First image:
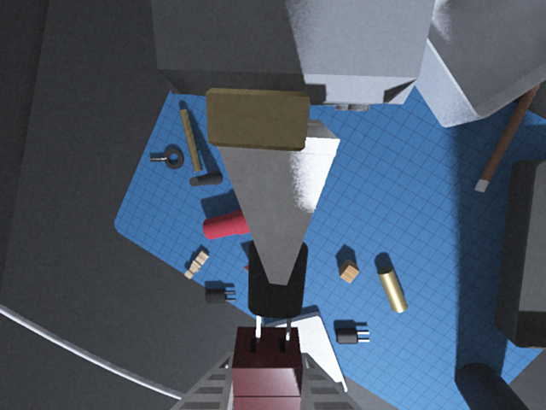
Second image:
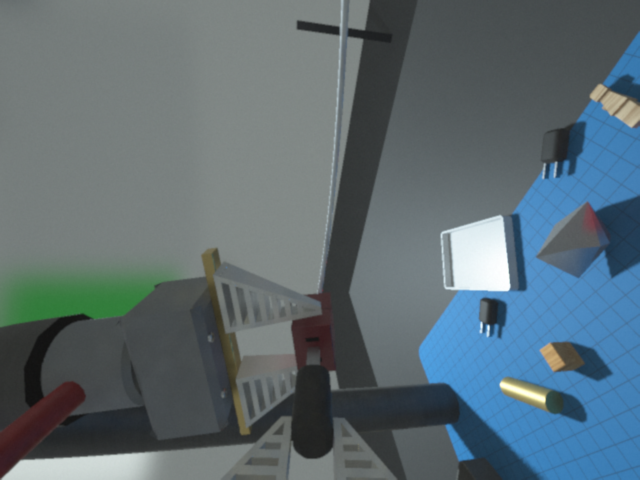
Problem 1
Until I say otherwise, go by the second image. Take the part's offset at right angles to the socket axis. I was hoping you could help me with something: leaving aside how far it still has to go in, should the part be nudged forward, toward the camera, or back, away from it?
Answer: forward
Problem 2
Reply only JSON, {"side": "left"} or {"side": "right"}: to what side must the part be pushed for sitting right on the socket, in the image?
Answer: {"side": "left"}
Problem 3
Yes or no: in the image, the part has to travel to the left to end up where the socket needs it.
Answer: Yes
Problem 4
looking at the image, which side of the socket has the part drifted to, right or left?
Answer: right
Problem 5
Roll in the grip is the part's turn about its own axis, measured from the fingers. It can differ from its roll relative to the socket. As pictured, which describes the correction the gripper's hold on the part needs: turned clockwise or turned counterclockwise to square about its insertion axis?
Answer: It needs to be turned clockwise.
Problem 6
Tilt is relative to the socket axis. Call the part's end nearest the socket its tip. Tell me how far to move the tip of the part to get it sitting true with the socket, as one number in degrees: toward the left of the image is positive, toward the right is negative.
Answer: -2°
